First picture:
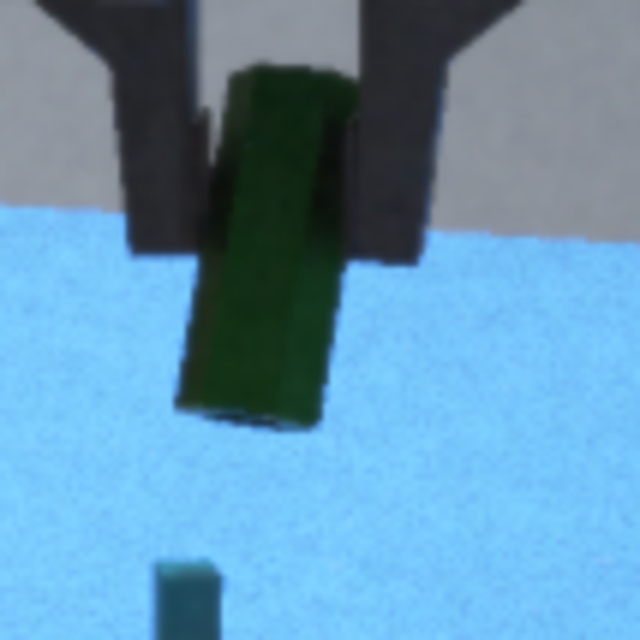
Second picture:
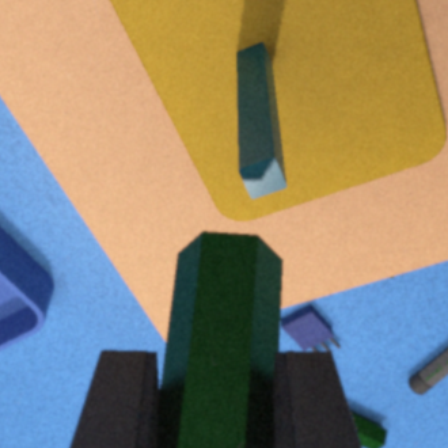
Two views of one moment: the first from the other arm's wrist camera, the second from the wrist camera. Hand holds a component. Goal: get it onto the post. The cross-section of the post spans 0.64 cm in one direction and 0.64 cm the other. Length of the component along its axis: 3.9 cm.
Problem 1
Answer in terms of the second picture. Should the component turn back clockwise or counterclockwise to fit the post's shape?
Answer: counterclockwise

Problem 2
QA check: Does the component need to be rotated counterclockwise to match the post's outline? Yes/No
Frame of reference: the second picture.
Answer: Yes

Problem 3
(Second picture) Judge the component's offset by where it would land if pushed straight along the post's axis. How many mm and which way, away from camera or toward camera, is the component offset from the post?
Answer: 2.1 mm away from the camera.

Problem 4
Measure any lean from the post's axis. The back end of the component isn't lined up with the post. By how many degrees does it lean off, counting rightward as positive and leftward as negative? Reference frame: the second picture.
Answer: -5°

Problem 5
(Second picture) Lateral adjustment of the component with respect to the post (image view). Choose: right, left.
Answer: Right

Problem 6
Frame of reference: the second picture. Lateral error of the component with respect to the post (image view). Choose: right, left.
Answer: Left

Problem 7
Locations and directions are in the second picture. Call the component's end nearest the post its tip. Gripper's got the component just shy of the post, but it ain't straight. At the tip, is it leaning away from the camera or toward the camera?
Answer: Toward

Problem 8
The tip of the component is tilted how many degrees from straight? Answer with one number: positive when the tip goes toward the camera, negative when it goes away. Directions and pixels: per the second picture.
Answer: +22°

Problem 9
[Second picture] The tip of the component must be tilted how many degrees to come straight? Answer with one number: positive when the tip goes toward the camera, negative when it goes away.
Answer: -22°
